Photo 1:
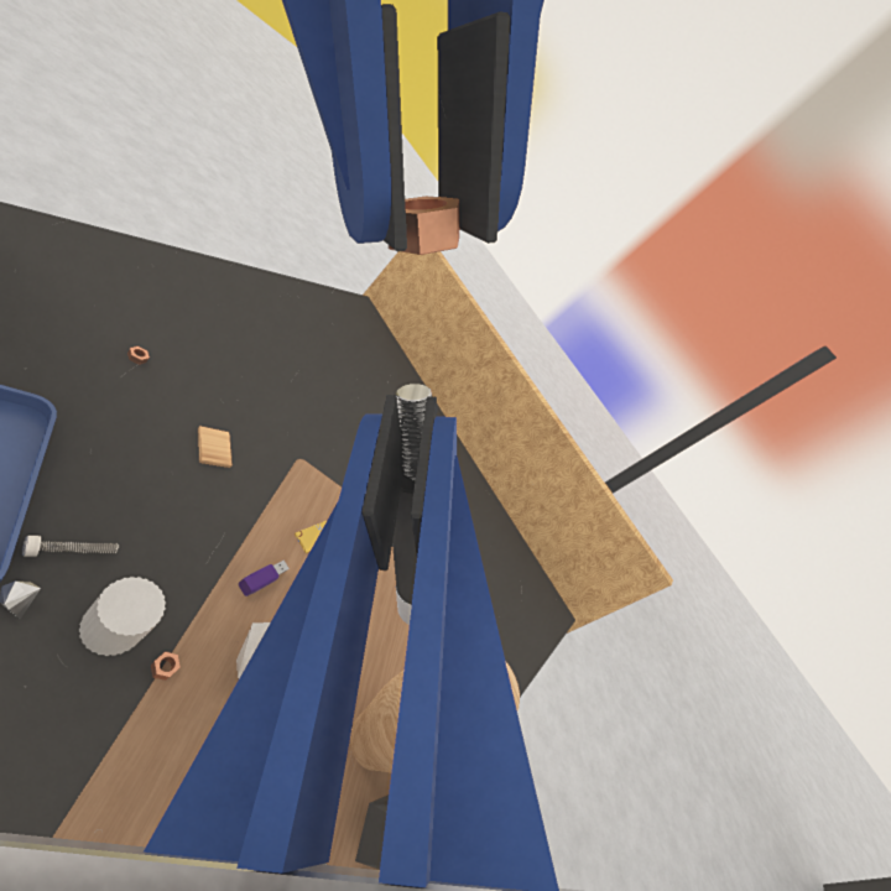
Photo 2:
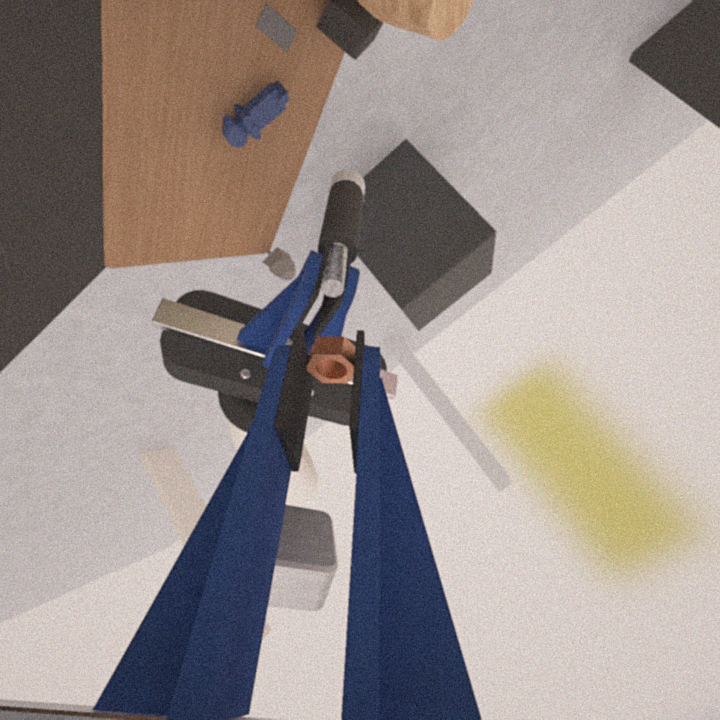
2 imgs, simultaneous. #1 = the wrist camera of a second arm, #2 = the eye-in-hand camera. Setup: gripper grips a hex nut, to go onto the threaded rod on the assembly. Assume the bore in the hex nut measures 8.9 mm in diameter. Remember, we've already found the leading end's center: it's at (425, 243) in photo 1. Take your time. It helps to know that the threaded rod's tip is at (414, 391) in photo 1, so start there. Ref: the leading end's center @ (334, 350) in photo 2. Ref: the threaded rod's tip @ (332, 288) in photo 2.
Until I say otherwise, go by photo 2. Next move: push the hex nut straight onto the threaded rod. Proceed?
No. Tilt the hex nut's back end 3° to the right and 3° toward the viewer, pivoting on its leading end. Move the hex nut 3.6 mm to the left and 2.4 mm away from the viewer. Then guide it straight on.
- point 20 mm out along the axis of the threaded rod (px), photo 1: (410, 301)
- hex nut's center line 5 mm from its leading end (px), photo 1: (423, 215)
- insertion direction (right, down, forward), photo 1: [0.00, 0.82, 0.57]
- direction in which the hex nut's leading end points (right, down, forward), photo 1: [0.04, 0.79, 0.62]
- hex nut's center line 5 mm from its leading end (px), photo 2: (332, 364)
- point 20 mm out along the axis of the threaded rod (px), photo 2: (325, 330)
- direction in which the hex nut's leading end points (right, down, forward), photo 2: [0.11, -0.78, 0.62]
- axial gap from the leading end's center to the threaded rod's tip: 30.0 mm
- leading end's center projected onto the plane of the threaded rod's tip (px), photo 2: (343, 284)
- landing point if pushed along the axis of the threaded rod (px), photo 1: (428, 385)

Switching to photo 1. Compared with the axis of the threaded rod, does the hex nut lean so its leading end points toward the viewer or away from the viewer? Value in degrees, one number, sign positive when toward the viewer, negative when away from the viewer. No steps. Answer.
-3

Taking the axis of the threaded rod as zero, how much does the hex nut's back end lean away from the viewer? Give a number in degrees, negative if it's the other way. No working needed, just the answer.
-3
